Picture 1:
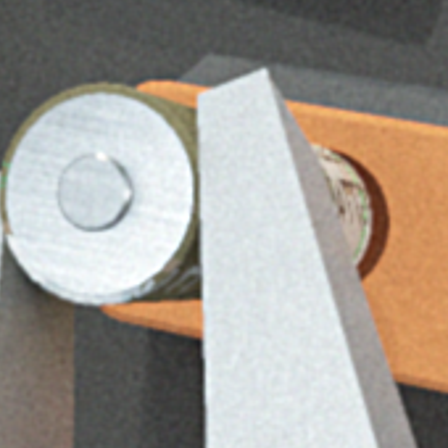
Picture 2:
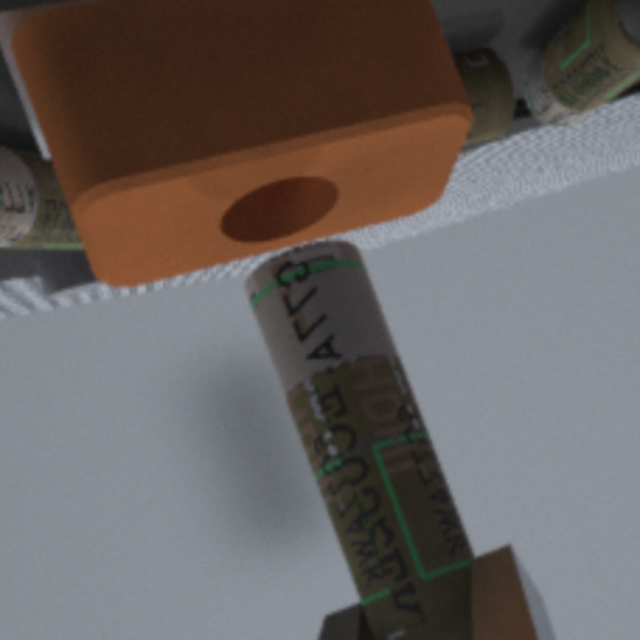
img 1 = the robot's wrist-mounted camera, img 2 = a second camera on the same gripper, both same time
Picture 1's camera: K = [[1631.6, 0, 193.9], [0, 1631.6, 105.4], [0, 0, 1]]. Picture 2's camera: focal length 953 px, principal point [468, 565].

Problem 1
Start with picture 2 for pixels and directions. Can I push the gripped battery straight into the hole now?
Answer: Yes. It's lined up and straight, so slide it straight in.
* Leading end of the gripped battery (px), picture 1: [296, 219]
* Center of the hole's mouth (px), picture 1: [316, 222]
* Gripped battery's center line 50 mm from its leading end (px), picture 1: [158, 201]
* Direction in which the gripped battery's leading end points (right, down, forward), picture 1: [0.31, 0.10, 0.95]
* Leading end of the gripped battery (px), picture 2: [302, 269]
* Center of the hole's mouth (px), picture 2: [280, 211]
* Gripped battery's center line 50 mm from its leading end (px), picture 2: [418, 578]
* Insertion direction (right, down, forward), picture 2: [-0.35, -0.94, 0.04]
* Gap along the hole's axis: 9.5 mm
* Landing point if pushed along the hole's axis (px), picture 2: [280, 211]
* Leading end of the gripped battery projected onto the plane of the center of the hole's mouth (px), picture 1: [315, 221]
